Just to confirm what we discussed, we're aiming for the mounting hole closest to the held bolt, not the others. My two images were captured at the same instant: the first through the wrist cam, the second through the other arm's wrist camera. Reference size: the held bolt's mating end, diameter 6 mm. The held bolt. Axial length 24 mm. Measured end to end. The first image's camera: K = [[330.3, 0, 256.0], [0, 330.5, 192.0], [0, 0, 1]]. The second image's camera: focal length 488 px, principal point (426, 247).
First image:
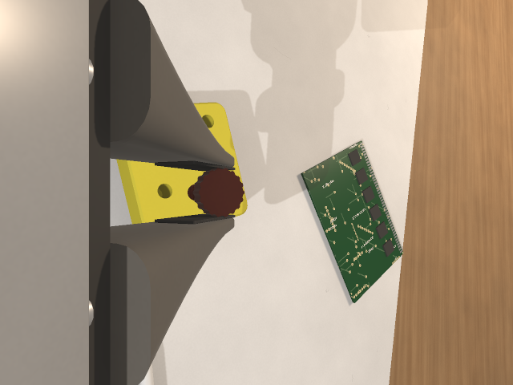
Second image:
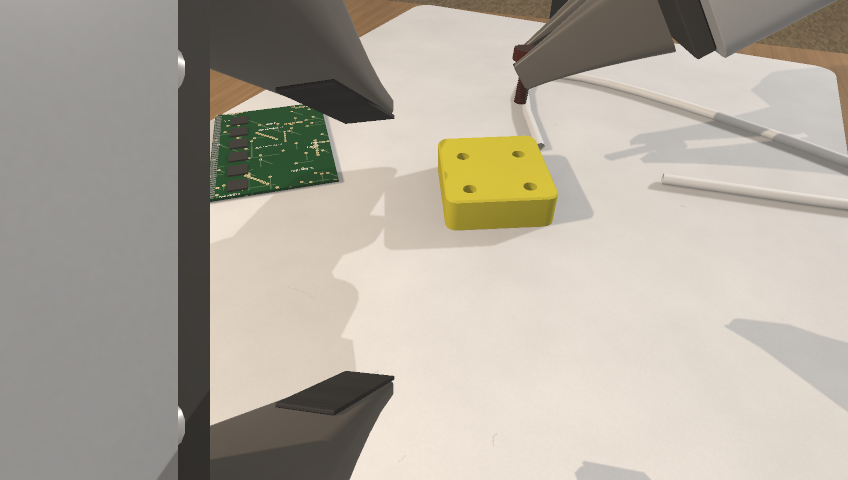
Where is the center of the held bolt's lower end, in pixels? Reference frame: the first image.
(195, 192)

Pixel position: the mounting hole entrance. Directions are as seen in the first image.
(165, 191)

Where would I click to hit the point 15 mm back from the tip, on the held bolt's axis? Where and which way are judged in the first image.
(211, 192)

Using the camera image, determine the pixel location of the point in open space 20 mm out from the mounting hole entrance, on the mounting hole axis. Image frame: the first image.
(183, 184)

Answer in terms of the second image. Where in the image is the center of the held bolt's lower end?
(519, 102)

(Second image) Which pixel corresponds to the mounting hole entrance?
(518, 154)

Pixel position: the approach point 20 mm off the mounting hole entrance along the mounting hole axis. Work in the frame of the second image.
(523, 116)

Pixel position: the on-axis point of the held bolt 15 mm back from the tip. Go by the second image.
(526, 69)

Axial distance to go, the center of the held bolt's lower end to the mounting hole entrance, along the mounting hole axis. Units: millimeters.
25.3 mm

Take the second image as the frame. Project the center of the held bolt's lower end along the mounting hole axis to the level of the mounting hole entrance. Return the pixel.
(513, 149)

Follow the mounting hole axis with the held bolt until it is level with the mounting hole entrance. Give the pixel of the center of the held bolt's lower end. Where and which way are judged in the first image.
(170, 199)

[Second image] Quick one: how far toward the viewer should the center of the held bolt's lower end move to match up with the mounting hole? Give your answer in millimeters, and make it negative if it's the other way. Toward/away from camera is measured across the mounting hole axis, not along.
+3.5

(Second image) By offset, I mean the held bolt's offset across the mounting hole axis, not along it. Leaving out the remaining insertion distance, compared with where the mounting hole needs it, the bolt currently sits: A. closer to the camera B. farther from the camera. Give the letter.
B

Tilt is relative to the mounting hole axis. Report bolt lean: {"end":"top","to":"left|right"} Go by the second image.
{"end":"top","to":"right"}

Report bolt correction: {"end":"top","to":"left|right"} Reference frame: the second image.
{"end":"top","to":"left"}

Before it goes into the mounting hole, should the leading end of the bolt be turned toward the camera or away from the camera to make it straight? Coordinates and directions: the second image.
away

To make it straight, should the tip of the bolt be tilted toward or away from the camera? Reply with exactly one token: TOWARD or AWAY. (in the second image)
AWAY

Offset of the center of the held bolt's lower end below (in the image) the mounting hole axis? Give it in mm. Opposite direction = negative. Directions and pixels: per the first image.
+4.2

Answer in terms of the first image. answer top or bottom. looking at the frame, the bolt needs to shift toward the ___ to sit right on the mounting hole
top
